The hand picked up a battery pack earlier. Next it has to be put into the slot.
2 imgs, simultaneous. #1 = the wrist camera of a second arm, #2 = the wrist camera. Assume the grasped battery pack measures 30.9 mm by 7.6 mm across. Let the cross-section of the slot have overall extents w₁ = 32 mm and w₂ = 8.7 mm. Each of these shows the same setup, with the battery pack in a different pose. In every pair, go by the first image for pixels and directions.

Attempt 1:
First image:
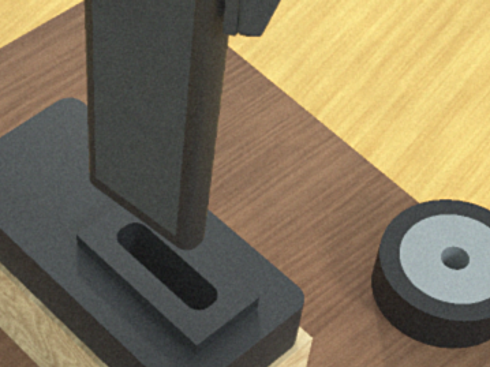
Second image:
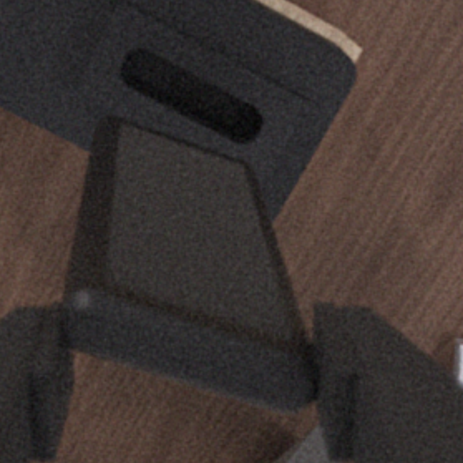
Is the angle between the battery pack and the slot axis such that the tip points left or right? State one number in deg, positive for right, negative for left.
-1
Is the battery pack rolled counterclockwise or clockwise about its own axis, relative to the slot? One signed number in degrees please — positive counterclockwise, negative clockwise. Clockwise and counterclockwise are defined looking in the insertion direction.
7
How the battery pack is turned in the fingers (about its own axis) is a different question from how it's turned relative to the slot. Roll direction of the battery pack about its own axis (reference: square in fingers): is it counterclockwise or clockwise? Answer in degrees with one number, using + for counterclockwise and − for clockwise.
-20
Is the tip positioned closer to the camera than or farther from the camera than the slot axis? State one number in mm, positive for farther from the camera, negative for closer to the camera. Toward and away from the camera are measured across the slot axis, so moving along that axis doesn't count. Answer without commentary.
-4.5
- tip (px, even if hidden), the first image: [146, 209]

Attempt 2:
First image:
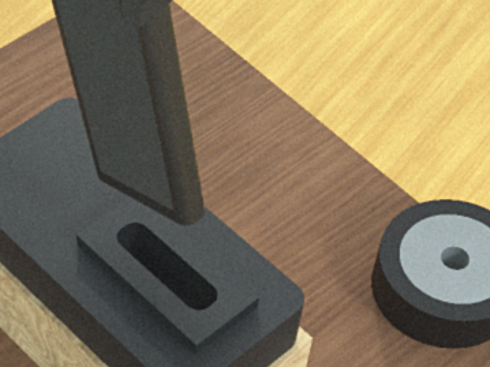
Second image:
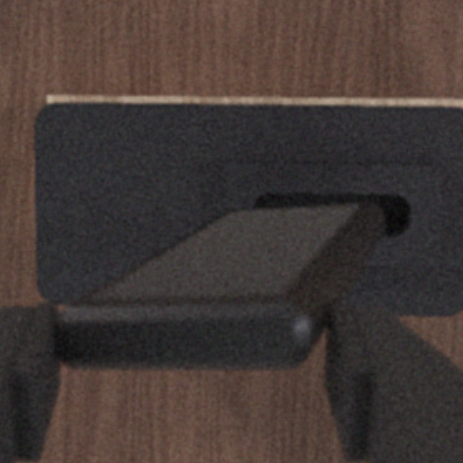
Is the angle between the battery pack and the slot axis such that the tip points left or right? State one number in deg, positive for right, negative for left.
10
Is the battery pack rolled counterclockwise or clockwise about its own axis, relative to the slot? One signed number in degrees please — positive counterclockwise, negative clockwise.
6
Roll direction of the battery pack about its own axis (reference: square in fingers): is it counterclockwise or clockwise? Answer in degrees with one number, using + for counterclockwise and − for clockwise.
6
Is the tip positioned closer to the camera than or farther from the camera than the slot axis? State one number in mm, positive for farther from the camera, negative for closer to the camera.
4.6
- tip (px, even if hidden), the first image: [151, 196]

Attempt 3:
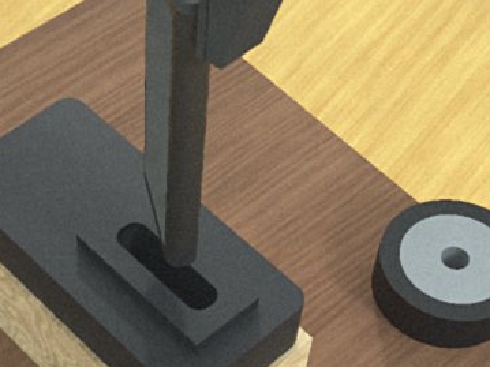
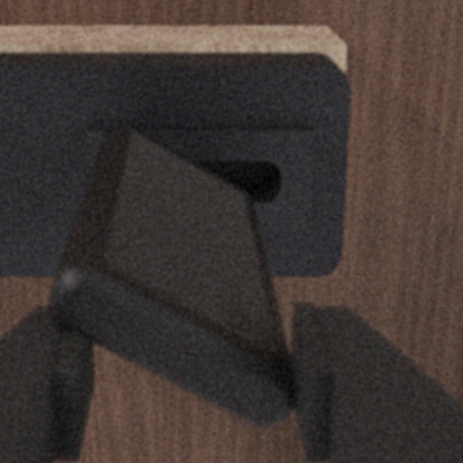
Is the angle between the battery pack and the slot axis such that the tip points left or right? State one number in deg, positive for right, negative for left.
0
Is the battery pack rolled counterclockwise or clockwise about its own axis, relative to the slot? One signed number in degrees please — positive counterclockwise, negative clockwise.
-31
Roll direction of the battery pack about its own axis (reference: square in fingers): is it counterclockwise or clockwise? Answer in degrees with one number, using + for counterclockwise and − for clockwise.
-31
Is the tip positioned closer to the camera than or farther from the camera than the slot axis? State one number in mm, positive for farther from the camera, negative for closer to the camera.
6.2
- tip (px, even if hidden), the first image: [169, 218]
